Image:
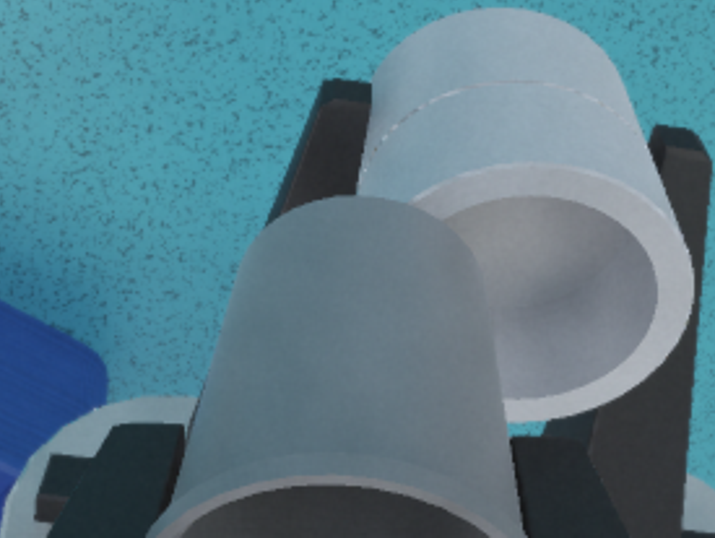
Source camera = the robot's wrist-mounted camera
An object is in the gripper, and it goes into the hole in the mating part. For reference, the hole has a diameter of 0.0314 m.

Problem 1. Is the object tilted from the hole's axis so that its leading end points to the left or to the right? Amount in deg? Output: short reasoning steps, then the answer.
Leading end at [360, 300]
20 mm back along its center line: [350, 446]
If it were straight, that would be at [356, 452]
The difference has a component of 4.7 px to the left
At about 10.18 px/mm, that's 4.7 / 10.18 = 0.5 mm
Its back end leans asin(0.5 / 20) = 1° that way, so its leading end points to the right
Answer: 1 degree right

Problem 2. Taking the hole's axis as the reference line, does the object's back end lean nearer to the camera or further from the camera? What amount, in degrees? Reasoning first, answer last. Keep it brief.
If it were straight, the object would be seen about 44° from end-on
It's seen about 42° from end-on
Its back end leans 44 - 42 = 2° nearer to the camera, so its leading end points further from the camera
Answer: 2 degrees nearer

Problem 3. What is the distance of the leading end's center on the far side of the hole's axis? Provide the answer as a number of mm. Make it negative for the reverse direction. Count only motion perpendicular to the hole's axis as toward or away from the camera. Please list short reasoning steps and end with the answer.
Leading end at [360, 300], hole at [523, 302]
Gap along the axis ≈ 1.6 mm
Pushed straight in, it lands at [360, 290]
Its miss has a component of 21.8 px nearer to the camera
Scale that way ≈ 6.51 px/mm
Offset = 21.8 / 6.51 = 3.3 mm
Answer: -3.3

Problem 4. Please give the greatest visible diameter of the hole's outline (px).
267

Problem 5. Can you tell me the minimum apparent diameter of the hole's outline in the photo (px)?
202

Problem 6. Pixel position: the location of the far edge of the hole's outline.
[526, 399]

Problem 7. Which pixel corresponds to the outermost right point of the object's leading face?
[486, 295]

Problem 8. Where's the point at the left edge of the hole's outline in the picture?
[391, 310]

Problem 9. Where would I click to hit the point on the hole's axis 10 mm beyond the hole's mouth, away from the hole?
[535, 371]

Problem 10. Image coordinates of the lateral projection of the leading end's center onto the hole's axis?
[525, 312]
